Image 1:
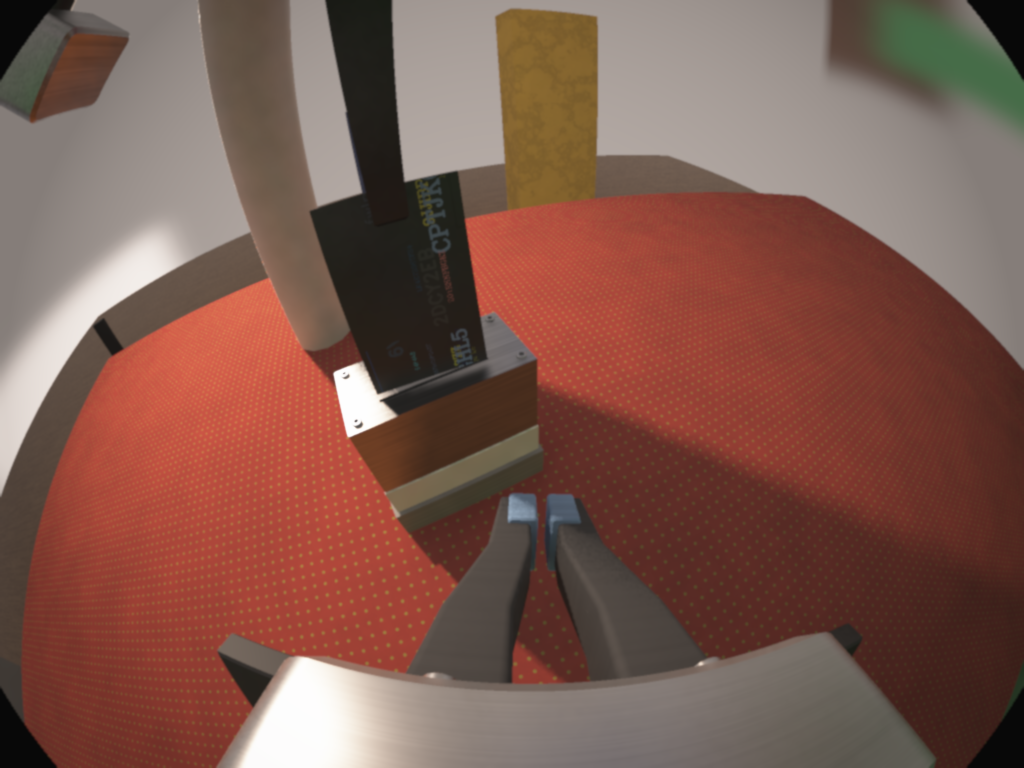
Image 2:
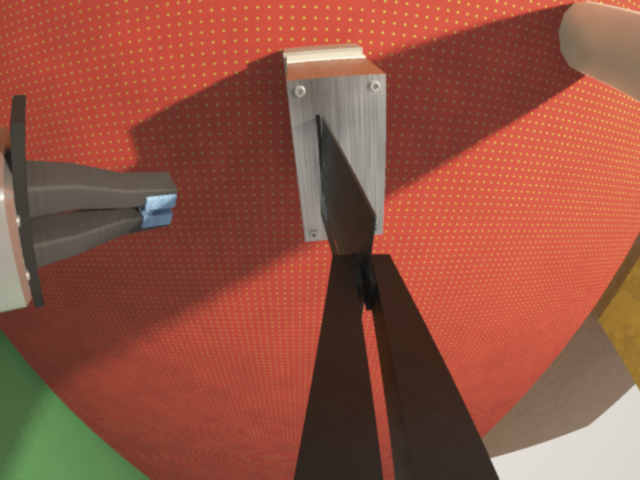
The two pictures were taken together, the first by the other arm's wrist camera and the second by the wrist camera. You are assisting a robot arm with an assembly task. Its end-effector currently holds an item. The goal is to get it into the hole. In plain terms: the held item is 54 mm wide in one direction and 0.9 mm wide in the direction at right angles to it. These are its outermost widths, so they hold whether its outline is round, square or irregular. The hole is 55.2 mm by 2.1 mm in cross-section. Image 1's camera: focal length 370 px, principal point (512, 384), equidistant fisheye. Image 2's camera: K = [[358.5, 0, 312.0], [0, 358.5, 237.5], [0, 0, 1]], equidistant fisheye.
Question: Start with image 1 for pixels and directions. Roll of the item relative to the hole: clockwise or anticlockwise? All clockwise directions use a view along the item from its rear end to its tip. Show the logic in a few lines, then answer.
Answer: Across its tip, its midline runs from (380, 393) to (484, 358)
Matched to the hole, that would run from (380, 396) to (482, 356)
So it's rolled about 5° clockwise
Answer: clockwise
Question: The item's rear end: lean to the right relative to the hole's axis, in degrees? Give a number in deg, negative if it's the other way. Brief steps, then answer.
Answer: Tip at (432, 375)
50 mm back along its center line: (404, 277)
If it were straight, that would be at (407, 281)
The difference has a component of 1.7 px to the left
At about 2.63 px/mm, that's 1.7 / 2.63 = 0.6 mm
Its rear end leans asin(0.6 / 50) = 1° that way, so its tip points to the right
Answer: -1
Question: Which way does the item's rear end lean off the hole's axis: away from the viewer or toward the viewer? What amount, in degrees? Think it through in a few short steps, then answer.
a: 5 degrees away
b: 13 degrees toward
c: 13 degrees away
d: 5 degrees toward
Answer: Tip at (432, 375)
50 mm back along its center line: (404, 277)
If it were straight, that would be at (407, 281)
The difference has a component of 4.7 px away from the viewer
At about 1.18 px/mm, that's 4.7 / 1.18 = 4.0 mm
Its rear end leans asin(4.0 / 50) = 5° that way, so its tip points toward the viewer
Answer: a
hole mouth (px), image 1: (434, 379)
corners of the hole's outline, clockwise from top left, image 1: (379, 399), (486, 356), (488, 359), (380, 402)
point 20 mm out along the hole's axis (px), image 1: (425, 346)
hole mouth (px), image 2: (321, 166)
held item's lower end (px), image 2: (322, 167)
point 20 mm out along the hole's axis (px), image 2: (325, 185)
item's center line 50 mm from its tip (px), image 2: (342, 223)
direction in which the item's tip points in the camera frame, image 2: [-0.13, -0.60, 0.79]
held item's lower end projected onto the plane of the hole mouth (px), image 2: (321, 165)
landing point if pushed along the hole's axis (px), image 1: (433, 379)
